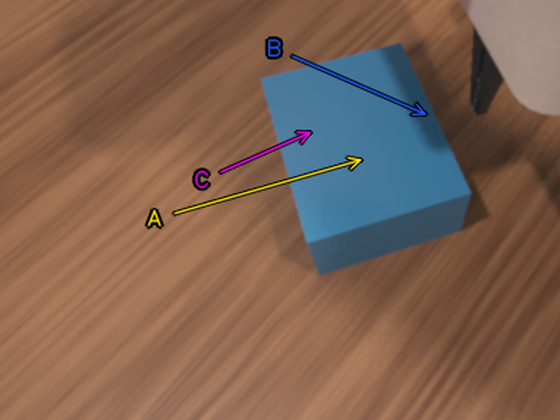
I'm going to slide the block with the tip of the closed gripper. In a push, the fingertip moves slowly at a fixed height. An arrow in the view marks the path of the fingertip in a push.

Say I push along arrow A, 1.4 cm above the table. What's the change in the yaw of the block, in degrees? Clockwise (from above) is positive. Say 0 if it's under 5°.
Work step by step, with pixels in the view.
The push goes from (174, 213) to (360, 160).
In the view, it goes mostly right.
The center of mass is at (361, 155).
The push's line passes through the center of mass.
Pushing right, through the center of mass, slides it with almost no turn.
Answer: 0
